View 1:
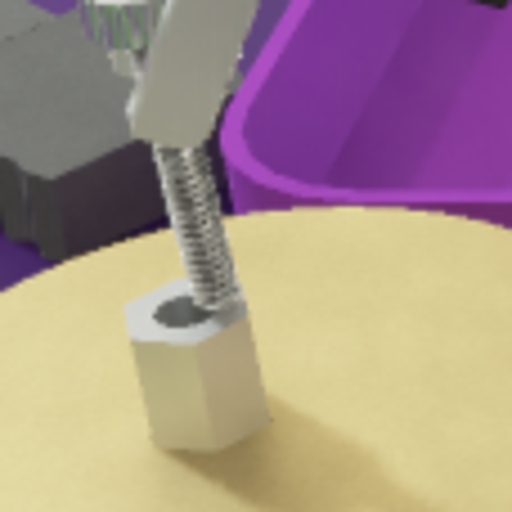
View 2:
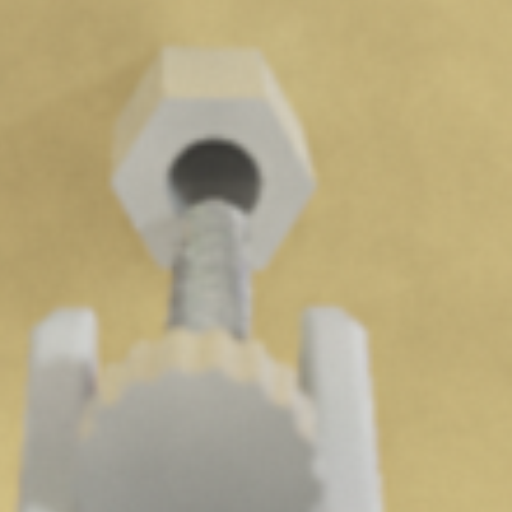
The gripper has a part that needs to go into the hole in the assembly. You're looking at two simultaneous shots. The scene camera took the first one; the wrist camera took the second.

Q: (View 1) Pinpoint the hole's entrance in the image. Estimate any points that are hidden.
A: (186, 310)
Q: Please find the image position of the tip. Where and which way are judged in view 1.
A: (217, 296)
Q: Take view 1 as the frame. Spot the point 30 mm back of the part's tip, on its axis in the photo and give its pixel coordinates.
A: (151, 42)
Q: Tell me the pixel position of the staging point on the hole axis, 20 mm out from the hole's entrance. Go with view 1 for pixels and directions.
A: (149, 136)
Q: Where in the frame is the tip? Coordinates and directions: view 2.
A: (214, 235)
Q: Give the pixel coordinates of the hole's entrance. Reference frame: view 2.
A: (213, 184)
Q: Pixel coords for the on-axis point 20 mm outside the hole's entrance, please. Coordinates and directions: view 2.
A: (225, 300)
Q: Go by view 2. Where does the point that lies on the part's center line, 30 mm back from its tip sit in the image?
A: (201, 420)
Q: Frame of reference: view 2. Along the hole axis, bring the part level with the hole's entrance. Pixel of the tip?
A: (213, 231)
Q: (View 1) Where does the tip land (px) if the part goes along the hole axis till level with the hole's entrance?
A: (218, 303)
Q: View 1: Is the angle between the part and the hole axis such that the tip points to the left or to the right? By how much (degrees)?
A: right, 2.3°
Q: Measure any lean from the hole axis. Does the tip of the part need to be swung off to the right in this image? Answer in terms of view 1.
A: No.
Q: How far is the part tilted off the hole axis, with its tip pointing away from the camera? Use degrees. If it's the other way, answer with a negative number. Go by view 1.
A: 3.2
